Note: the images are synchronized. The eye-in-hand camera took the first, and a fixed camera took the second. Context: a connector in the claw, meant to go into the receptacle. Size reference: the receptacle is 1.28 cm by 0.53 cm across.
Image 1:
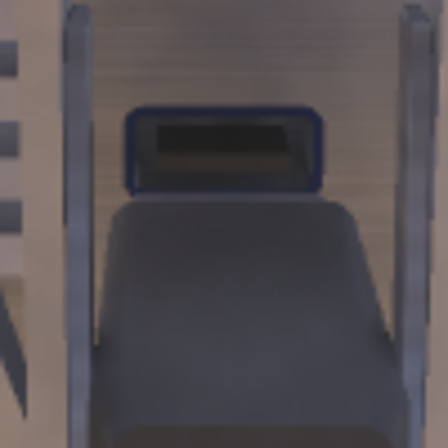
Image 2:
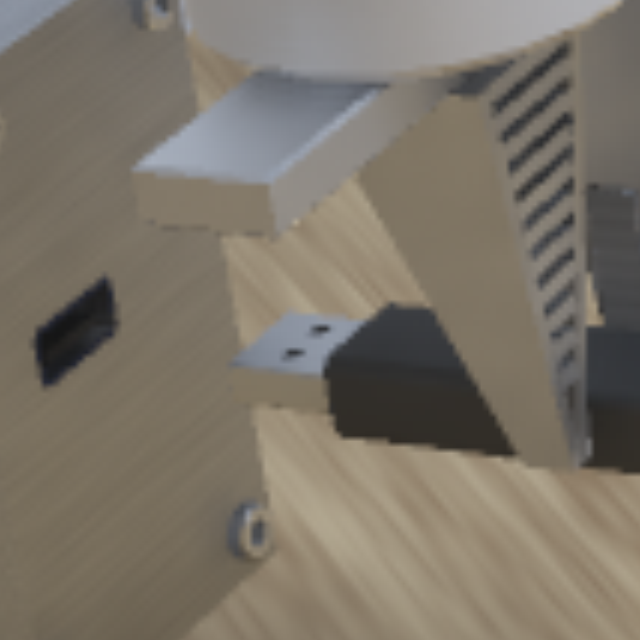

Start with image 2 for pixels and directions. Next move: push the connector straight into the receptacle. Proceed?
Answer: Yes. It's lined up and straight, so slide it straight in.
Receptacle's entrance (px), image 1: [223, 153]
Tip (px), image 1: [228, 228]
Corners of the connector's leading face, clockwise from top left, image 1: [132, 193], [324, 193], [323, 263], [132, 263]
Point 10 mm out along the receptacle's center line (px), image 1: [225, 183]
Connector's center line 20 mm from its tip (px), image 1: [235, 312]
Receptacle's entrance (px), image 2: [76, 332]
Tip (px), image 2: [260, 356]
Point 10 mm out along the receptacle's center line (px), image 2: [157, 342]
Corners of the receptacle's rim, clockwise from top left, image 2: [37, 337], [105, 282], [114, 326], [46, 383]
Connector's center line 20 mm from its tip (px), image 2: [430, 377]
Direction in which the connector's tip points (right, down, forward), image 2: [-0.89, -0.05, 0.45]
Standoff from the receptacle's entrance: 22.4 mm
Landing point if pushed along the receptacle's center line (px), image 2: [76, 334]
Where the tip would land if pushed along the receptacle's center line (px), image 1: [223, 156]
